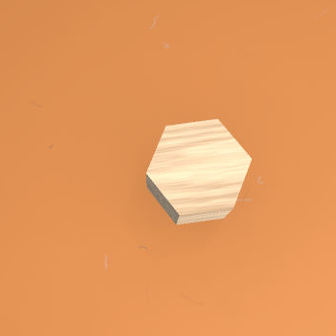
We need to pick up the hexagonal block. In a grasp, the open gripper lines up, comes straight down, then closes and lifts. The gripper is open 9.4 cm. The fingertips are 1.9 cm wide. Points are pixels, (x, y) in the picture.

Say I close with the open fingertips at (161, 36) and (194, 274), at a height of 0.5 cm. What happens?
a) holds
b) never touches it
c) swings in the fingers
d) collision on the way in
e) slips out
a
